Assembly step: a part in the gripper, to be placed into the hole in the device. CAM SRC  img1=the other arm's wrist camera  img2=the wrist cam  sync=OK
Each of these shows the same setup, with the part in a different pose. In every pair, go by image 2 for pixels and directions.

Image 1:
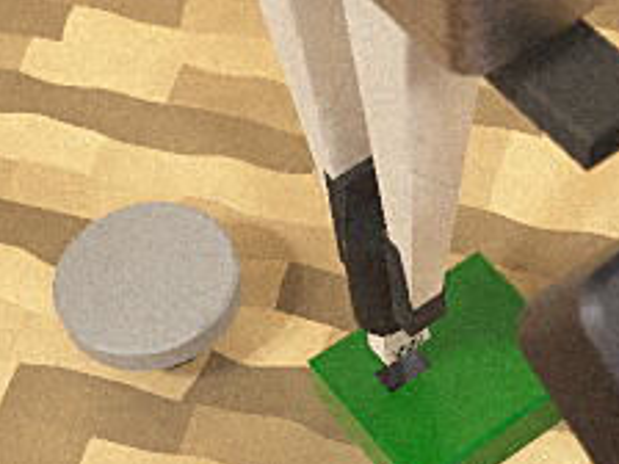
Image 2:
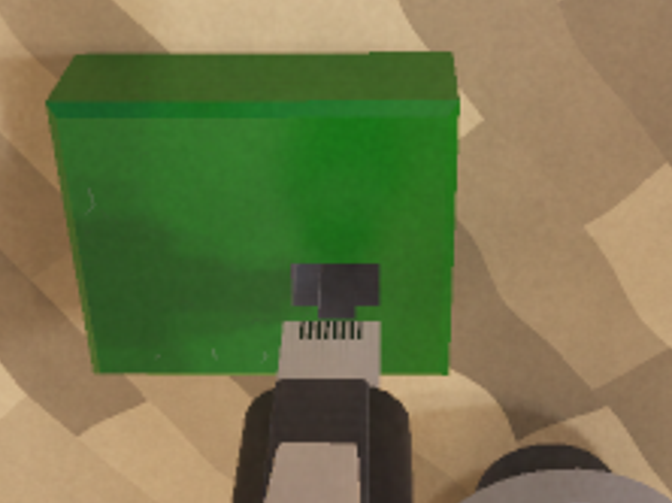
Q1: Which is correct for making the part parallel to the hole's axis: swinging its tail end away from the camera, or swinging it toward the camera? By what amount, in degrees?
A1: toward, 0.1 deg

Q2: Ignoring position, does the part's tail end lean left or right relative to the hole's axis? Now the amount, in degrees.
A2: right, 0.1 deg

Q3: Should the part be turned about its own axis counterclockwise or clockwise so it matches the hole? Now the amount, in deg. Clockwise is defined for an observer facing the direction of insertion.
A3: 0.0 deg

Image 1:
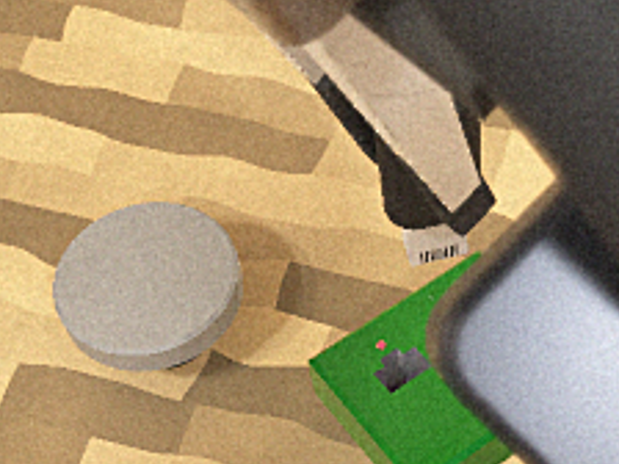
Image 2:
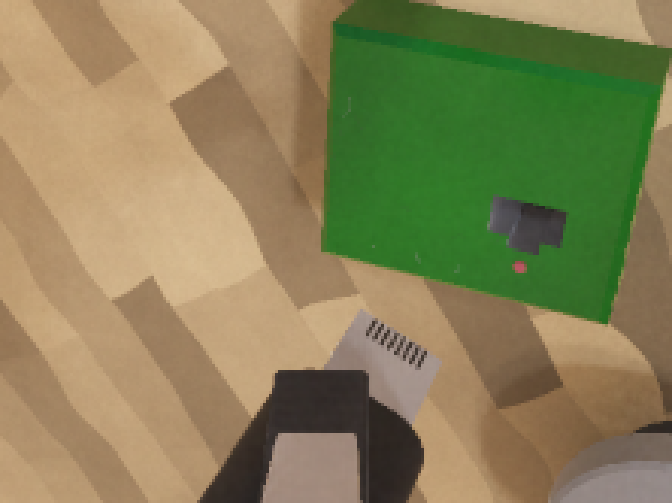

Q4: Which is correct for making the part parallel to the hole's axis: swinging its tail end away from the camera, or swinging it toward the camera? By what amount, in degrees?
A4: away, 0.3 deg

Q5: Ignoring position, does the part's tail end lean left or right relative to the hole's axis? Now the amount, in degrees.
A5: right, 0.2 deg

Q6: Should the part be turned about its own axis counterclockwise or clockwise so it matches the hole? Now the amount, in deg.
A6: counterclockwise, 22.5 deg

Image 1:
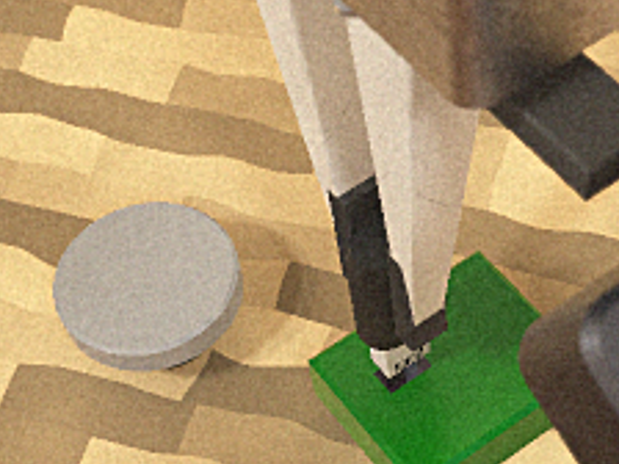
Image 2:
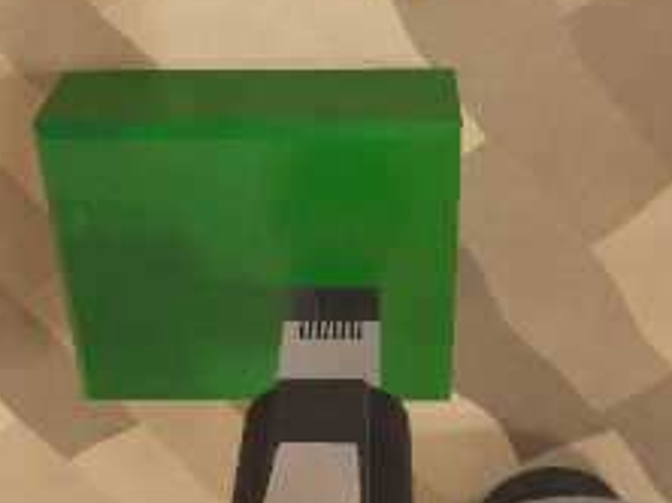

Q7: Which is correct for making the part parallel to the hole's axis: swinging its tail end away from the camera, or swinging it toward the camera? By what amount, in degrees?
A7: 0.0 deg

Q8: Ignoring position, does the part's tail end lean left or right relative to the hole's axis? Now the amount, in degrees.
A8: 0.0 deg

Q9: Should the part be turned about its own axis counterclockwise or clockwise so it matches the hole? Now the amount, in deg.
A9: 0.0 deg
